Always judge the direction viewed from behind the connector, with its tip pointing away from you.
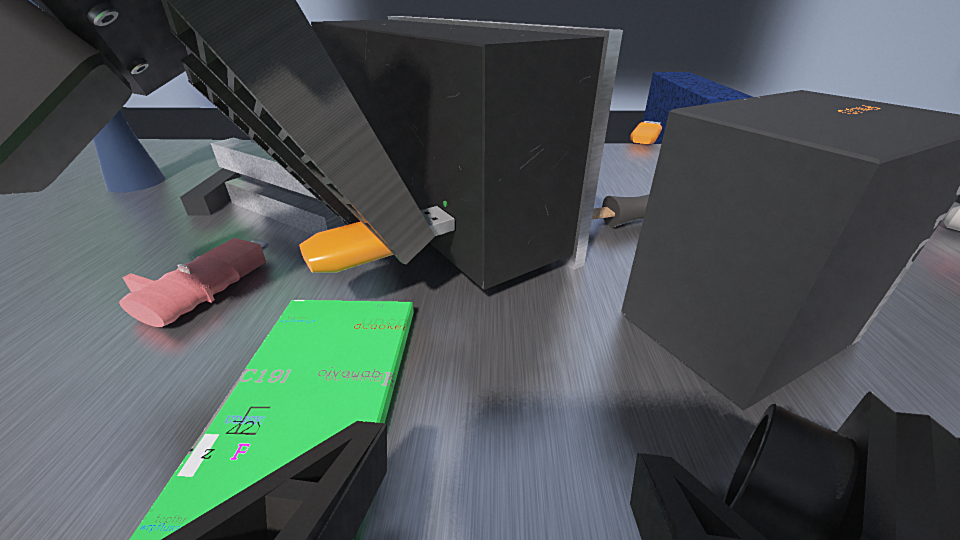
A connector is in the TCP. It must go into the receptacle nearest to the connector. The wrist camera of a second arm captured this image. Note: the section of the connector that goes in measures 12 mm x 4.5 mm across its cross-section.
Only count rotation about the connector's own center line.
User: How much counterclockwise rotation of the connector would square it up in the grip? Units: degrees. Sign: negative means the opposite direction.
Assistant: 21
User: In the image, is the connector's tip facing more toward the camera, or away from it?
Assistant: Away
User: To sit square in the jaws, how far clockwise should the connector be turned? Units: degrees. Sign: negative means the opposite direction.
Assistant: -21
